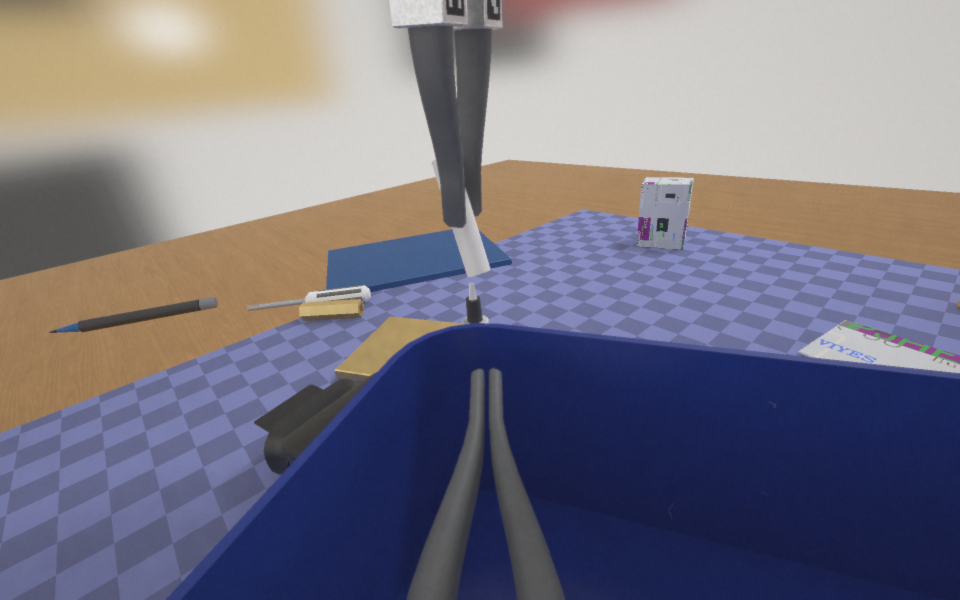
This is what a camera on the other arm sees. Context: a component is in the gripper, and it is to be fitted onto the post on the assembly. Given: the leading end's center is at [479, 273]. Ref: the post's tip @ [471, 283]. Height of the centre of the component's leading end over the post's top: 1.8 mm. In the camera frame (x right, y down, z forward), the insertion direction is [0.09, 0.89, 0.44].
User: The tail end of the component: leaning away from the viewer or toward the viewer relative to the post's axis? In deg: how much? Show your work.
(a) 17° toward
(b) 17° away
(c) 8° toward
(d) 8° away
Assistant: If it were straight, the component would be seen about 67° from end-on
It's seen about 84° from end-on
Its tail end leans 84 - 67 = 17° away from the viewer, so its leading end points toward the viewer
=> b
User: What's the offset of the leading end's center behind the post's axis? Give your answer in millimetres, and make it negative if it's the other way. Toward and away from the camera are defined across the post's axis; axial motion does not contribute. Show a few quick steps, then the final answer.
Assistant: Leading end at [479, 273], post at [471, 283]
Gap along the axis ≈ 1.8 mm
Pushed straight on, it lands at [479, 277]
Its miss has a component of 5.2 px away from the viewer
Scale that way ≈ 0.96 px/mm
Offset = 5.2 / 0.96 = 5.4 mm
=> 5.4
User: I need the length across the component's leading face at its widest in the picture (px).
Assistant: 24
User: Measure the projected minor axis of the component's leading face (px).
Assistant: 2
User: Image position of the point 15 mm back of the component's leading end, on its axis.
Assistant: [468, 239]
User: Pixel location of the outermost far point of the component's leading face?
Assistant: [479, 272]
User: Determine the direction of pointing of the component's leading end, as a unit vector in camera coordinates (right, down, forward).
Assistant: [0.30, 0.94, 0.16]
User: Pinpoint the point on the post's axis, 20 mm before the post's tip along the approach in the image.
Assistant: [466, 237]
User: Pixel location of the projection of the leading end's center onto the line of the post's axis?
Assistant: [470, 279]
